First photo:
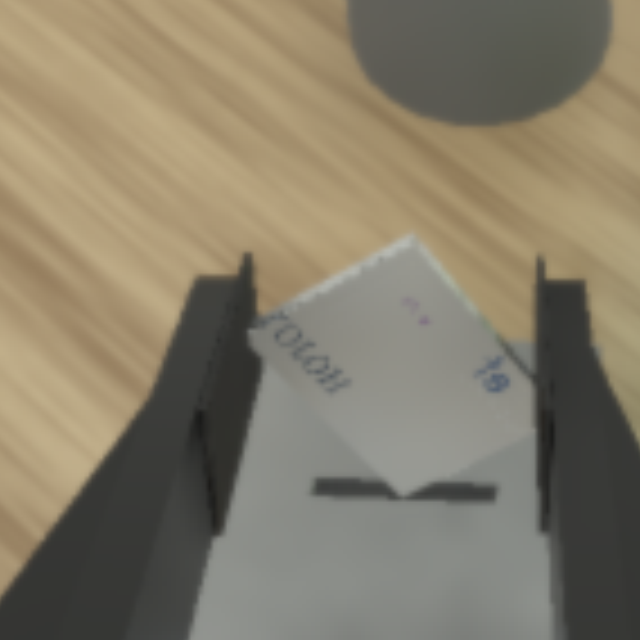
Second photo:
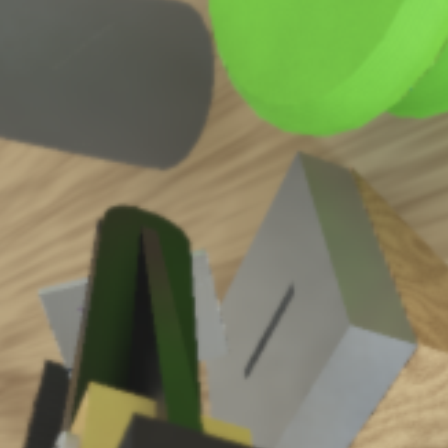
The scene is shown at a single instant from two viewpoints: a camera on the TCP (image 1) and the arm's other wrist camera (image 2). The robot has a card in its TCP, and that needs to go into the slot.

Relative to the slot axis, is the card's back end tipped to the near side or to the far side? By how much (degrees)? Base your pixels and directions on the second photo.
Far side, 14°

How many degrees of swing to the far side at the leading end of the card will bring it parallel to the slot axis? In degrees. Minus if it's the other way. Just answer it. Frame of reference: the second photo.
14
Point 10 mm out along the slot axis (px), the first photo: (401, 434)
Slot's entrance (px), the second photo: (268, 333)
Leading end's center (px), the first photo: (481, 454)

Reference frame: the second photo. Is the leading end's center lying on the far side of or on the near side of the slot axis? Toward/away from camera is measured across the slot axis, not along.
Near side

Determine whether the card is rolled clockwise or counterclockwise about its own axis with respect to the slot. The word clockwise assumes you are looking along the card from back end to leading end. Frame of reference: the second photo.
Counterclockwise
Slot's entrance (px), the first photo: (404, 490)
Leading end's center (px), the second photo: (218, 303)
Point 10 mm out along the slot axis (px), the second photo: (226, 321)

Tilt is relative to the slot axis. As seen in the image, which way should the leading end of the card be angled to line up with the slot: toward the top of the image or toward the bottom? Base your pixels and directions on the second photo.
bottom

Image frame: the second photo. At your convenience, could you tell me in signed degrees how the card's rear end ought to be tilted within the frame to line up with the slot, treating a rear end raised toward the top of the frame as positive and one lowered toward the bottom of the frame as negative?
+30°
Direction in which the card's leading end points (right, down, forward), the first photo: [0.50, 0.63, 0.59]
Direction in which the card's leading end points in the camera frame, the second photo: [0.97, -0.24, 0.04]
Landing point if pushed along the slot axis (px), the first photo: (483, 555)
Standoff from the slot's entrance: 17.7 mm
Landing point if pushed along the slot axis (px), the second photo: (299, 326)

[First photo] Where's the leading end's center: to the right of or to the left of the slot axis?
Right
